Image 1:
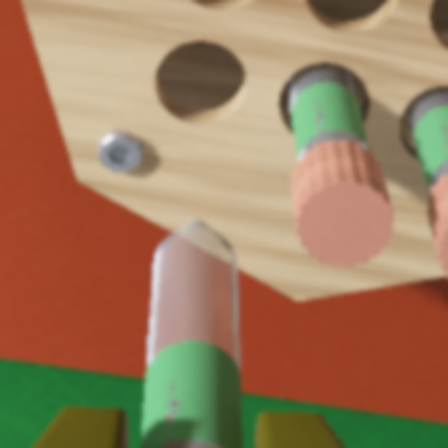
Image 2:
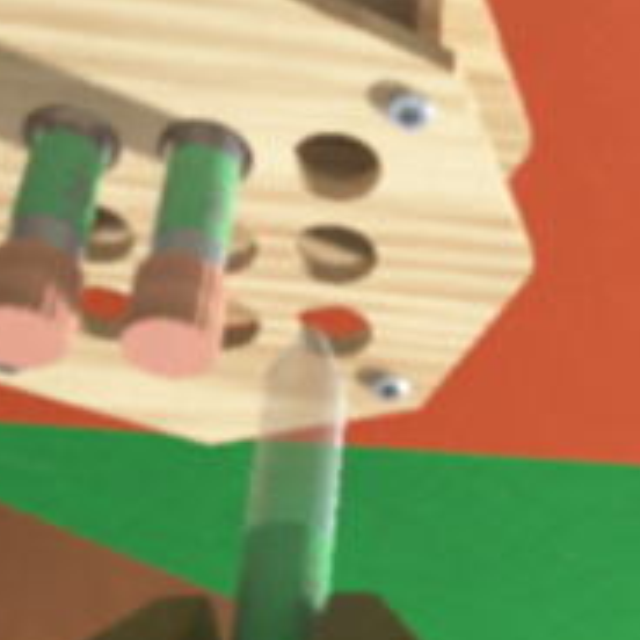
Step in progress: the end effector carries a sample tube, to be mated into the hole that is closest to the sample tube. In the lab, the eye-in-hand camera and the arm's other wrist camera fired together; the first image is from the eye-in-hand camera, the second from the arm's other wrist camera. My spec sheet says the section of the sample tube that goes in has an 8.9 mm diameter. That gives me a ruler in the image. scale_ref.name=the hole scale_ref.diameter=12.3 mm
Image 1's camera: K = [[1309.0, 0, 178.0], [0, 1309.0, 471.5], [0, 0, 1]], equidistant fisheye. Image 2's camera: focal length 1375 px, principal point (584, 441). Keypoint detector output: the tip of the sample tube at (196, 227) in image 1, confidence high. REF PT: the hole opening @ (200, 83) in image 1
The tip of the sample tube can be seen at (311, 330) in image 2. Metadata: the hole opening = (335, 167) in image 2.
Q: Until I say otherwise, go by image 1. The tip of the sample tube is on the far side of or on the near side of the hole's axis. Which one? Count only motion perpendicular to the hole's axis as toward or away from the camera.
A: far side
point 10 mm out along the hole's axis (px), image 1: (200, 114)
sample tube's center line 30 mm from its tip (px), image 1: (193, 385)
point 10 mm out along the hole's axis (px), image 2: (329, 221)
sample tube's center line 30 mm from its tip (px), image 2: (286, 552)
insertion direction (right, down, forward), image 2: [-0.03, -0.81, 0.59]
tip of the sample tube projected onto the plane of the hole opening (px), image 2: (331, 143)
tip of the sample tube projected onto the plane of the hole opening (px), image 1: (199, 110)
